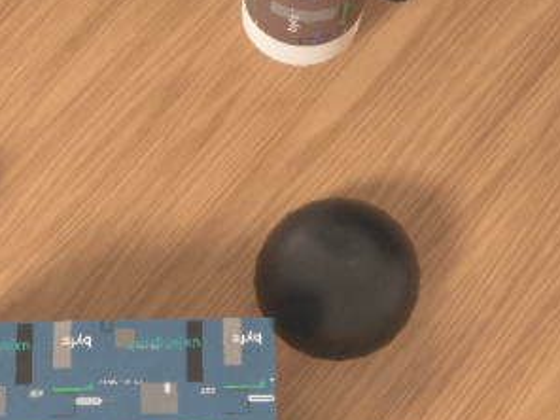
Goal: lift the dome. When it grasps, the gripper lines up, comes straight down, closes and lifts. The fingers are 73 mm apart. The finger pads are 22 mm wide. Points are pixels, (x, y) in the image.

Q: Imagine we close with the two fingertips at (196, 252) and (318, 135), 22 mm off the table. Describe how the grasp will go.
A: The fingers miss it, and close on air.
